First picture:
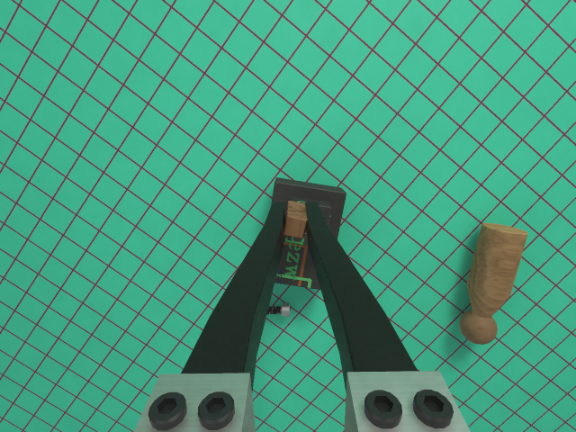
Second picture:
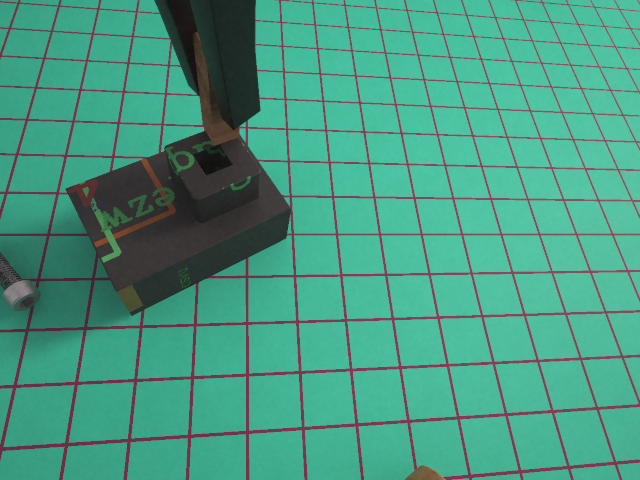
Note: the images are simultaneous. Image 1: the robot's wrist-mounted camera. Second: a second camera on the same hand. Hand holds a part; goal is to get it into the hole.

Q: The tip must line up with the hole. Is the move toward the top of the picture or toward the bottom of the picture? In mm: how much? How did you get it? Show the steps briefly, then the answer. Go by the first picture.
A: Tip at [295, 210], hole at [307, 224]
Gap along the axis ≈ 0.5 mm
Pushed straight in, it lands at [295, 209]
Its miss has a component of 15.1 px toward the top of the picture
Scale that way ≈ 1.82 px/mm
Offset = 15.1 / 1.82 = 8.3 mm
Answer: 8.3 mm down

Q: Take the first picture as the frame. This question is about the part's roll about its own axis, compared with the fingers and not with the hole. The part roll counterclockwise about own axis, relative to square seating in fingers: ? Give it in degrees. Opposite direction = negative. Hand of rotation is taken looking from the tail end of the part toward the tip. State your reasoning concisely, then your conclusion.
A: Across its tip, its midline runs from [287, 208] to [302, 211]
Square in the fingers, that would run from [287, 210] to [302, 209]
So it's rolled about 13° clockwise
Answer: -13

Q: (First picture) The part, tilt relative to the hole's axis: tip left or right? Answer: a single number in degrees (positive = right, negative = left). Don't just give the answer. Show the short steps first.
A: Tip at [295, 210]
30 mm back along its center line: [295, 223]
If it were straight, that would be at [295, 223]
The difference has a component of 0.0 px left
At about 2.26 px/mm, that's 0.0 / 2.26 = 0.0 mm
Its tail end leans asin(0.0 / 30) = 0° that way
Answer: 0

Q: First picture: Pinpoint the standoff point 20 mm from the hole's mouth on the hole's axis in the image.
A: [308, 235]

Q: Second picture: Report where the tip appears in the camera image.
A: [221, 132]

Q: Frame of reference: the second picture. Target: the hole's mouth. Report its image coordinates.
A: [212, 158]

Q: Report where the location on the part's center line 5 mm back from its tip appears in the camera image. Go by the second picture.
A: [220, 122]

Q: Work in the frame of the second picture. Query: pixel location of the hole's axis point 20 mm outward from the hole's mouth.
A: [208, 115]

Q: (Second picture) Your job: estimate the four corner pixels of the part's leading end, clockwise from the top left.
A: [205, 127], [227, 120], [237, 137], [215, 145]

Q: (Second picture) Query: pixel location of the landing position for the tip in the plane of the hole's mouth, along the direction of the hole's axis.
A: [221, 133]

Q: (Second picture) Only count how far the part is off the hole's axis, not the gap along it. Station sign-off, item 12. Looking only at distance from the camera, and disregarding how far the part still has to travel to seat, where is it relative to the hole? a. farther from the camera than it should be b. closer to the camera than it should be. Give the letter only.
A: a

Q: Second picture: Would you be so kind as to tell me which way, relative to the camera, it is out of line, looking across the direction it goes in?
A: Away from the camera
